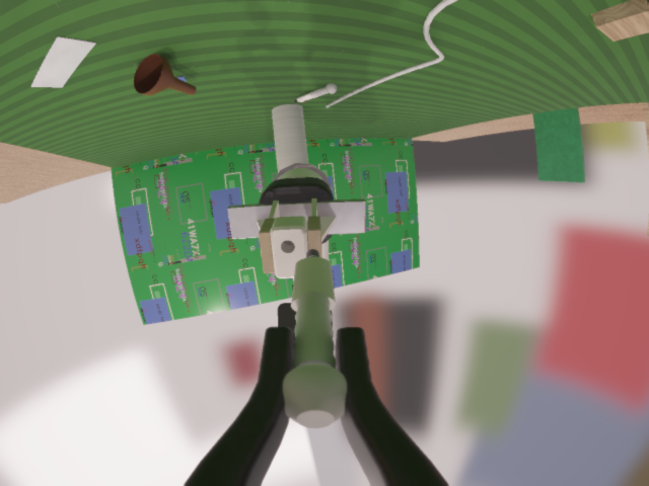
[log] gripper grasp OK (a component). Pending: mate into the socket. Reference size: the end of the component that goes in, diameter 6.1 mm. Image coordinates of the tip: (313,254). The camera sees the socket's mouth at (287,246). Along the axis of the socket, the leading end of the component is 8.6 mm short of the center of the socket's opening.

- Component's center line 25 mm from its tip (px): (313,283)
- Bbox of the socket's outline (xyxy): [280, 240, 294, 253]
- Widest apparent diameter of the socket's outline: 14 px
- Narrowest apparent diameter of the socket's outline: 13 px
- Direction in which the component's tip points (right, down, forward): [-0.04, -0.41, 0.91]
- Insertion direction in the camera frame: [-0.04, -0.41, 0.91]
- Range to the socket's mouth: 13.7 cm
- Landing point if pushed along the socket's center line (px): (312,247)
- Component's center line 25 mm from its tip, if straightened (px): (313,283)

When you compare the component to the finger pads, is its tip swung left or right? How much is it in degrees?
1° left
